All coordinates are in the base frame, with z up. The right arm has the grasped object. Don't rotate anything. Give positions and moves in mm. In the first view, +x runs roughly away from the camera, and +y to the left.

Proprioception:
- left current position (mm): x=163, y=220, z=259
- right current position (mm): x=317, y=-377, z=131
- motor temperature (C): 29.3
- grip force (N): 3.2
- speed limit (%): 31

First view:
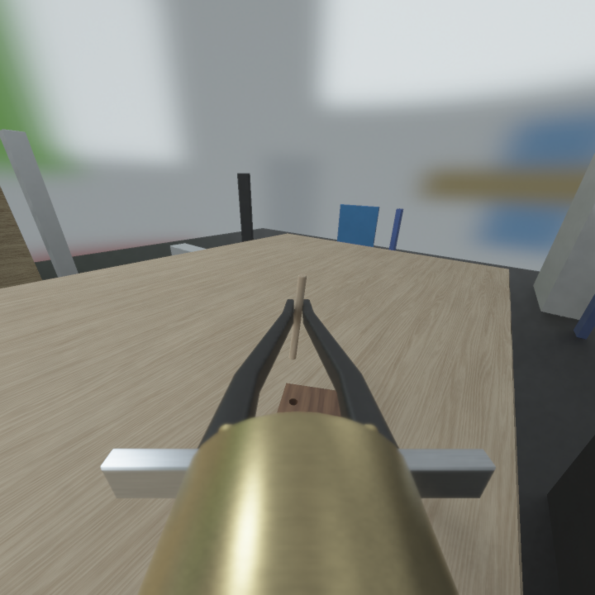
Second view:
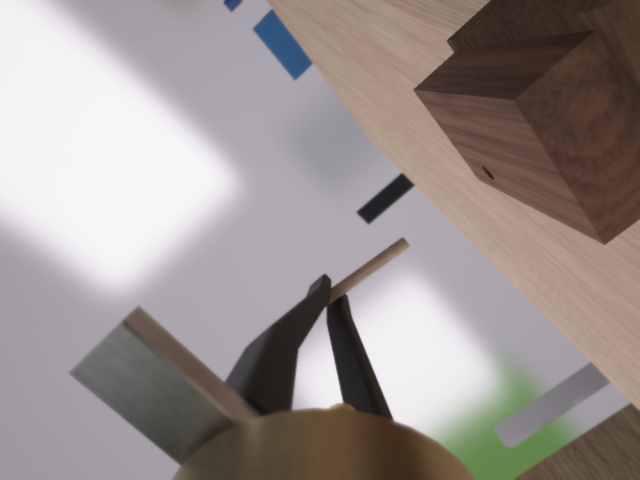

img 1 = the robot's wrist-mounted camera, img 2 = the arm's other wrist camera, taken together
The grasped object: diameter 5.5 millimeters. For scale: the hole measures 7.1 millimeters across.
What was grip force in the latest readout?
3.2 N
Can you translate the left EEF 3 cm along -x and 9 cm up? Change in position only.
x=-30, y=0, z=90
